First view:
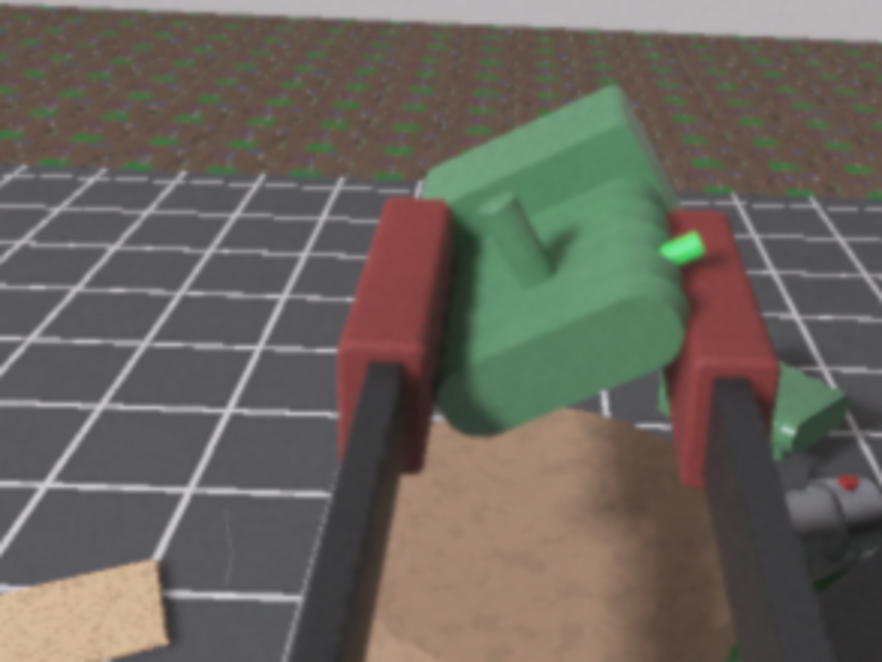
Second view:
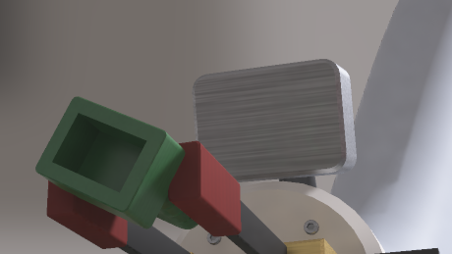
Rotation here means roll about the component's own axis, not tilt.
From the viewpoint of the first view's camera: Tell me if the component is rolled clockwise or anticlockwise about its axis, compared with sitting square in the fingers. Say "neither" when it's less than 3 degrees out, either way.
anticlockwise
